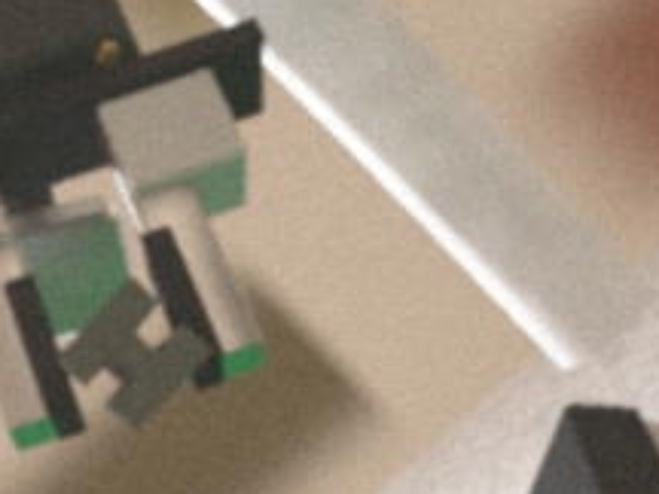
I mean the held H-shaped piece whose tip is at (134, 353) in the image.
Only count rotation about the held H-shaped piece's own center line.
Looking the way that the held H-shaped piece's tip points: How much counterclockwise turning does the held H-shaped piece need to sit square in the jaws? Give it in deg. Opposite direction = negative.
28.0
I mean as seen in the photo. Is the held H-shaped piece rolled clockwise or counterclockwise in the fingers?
Counterclockwise
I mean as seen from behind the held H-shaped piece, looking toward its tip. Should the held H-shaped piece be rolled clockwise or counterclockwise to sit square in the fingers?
Counterclockwise
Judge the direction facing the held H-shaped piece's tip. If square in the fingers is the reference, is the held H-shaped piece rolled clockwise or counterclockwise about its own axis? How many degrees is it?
Counterclockwise, 28.0°
